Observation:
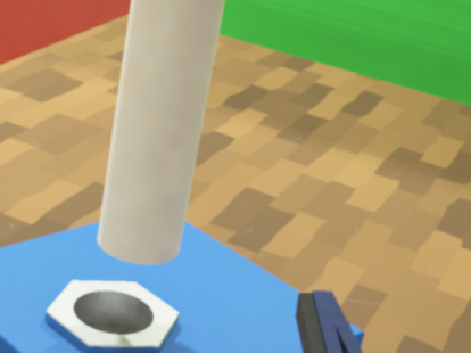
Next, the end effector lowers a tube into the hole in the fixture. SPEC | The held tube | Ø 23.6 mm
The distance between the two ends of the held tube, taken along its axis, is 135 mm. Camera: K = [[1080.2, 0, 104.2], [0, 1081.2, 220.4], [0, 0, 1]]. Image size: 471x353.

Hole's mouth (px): (113, 311)
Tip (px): (138, 244)
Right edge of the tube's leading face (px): (179, 250)
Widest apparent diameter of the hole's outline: 82 px
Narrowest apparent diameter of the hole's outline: 43 px
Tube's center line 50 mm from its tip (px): (165, 78)
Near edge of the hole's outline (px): (109, 333)
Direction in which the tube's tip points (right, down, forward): [-0.13, 0.88, 0.45]
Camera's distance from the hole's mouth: 31.7 cm
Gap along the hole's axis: 22 mm
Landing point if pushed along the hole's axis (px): (127, 308)
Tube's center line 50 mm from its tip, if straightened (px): (165, 78)
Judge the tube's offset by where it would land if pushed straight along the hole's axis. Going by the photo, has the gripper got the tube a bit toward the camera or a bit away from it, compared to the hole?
A bit away from the camera, 3 mm.
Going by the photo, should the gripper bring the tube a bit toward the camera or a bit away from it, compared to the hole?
A bit toward the camera, 3 mm.
